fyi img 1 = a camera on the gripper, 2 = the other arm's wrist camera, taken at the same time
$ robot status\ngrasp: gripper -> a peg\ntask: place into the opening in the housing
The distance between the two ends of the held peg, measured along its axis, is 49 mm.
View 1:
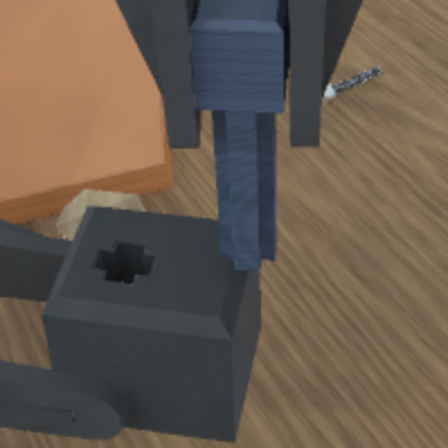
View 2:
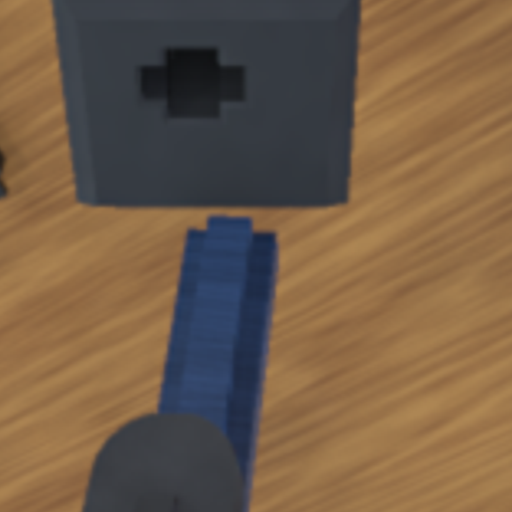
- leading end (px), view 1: (249, 249)
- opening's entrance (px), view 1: (124, 260)
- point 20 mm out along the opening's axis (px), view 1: (113, 161)
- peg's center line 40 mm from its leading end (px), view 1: (242, 49)
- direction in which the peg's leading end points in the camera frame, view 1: [0.01, 0.71, 0.70]
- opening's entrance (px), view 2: (192, 87)
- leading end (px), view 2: (233, 243)
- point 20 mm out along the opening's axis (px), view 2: (186, 275)
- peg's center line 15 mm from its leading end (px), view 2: (214, 377)
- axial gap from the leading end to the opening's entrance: 2.3 mm
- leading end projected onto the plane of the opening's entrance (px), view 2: (234, 223)
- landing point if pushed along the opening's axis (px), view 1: (249, 260)

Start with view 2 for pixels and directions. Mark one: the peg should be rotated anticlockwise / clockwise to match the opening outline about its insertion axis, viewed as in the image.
clockwise

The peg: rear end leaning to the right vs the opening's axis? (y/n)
no

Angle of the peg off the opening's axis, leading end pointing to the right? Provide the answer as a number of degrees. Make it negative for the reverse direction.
6.0

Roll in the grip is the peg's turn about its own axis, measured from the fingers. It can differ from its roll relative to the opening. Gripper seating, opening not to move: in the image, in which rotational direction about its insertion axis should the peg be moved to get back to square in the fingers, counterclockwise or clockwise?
Counterclockwise

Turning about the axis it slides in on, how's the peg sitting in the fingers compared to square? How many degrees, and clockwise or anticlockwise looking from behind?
4.9 degrees clockwise

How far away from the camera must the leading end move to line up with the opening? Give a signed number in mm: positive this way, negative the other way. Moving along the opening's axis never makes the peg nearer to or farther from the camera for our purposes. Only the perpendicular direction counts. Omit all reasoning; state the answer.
-19.4

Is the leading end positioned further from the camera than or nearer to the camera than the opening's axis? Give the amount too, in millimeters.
further, 19.4 mm

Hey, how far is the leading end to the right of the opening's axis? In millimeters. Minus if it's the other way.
4.0

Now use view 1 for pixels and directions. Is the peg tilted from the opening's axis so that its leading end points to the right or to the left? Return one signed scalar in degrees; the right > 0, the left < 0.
1.4
